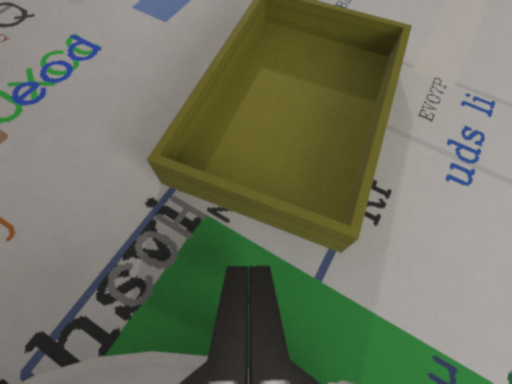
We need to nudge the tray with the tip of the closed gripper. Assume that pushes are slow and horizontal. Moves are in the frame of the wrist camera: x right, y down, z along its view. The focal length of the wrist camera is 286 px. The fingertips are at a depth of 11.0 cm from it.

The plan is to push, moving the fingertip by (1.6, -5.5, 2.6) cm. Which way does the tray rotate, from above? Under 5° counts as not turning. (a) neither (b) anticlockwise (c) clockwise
a
